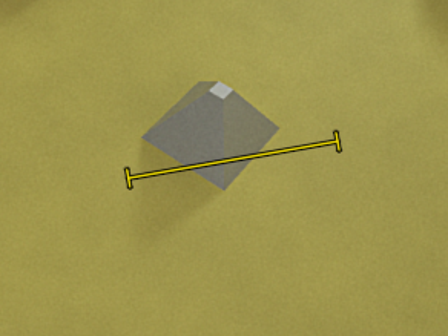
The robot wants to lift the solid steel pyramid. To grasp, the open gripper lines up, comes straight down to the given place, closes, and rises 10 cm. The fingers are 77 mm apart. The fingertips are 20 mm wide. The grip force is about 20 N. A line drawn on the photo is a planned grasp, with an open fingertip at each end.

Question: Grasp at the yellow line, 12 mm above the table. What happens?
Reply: It slips out as the fingers close.
